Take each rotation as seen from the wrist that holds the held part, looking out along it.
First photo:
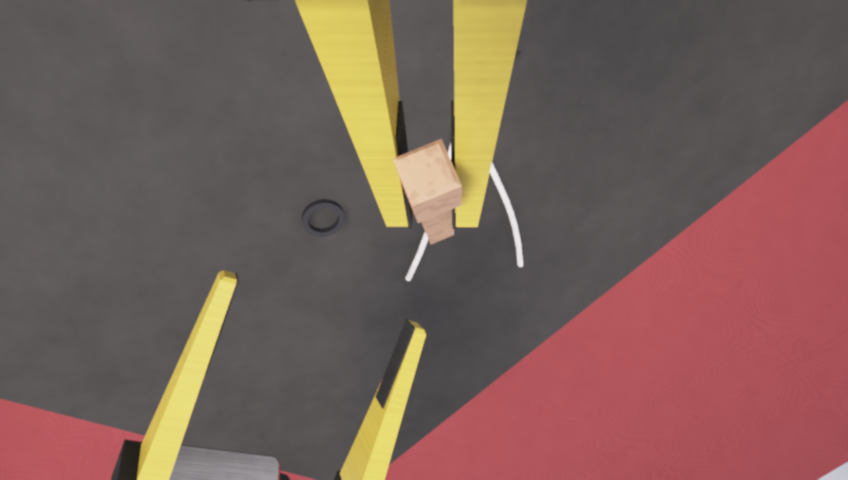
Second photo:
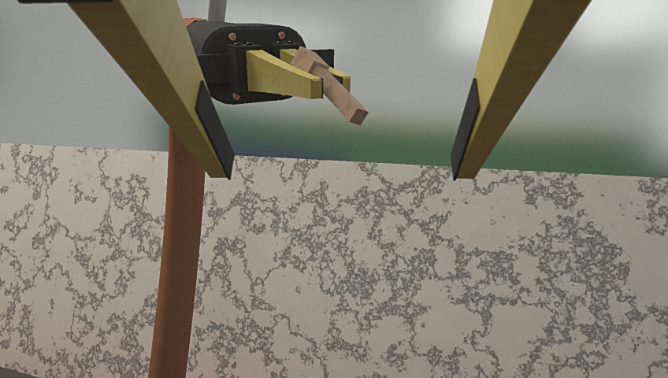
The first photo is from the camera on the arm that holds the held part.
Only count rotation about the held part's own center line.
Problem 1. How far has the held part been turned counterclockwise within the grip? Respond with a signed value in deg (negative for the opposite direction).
23
